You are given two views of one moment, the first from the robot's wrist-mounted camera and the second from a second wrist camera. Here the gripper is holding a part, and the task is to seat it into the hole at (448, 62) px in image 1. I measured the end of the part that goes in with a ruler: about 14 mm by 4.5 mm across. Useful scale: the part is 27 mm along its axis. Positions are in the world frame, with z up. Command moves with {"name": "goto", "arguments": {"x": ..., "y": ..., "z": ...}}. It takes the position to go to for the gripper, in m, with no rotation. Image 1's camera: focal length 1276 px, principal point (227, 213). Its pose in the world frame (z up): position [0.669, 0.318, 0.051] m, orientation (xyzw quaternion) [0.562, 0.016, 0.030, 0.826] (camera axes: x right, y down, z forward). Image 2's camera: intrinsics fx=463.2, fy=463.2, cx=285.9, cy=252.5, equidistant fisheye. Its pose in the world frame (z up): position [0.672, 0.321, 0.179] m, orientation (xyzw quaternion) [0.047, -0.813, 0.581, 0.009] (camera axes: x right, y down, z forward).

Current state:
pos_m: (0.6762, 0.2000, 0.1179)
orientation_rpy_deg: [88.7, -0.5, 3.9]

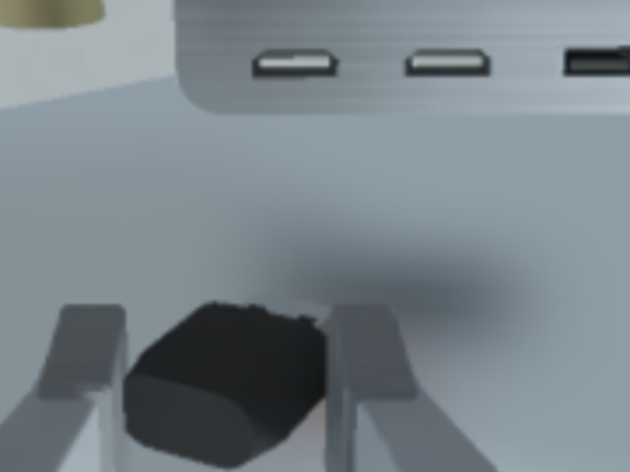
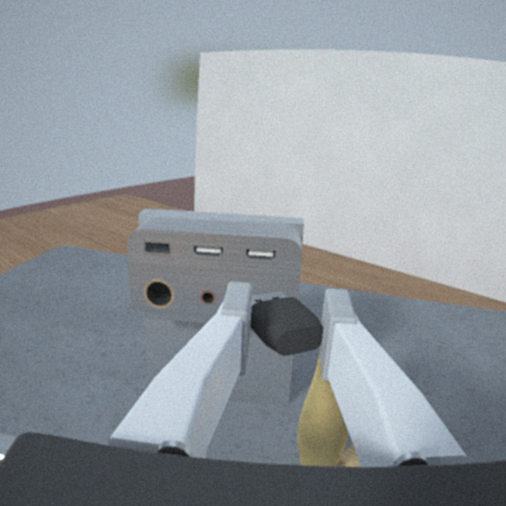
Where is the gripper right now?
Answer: (0.6762, 0.2000, 0.1179)

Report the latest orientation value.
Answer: [88.7, -0.5, 3.9]
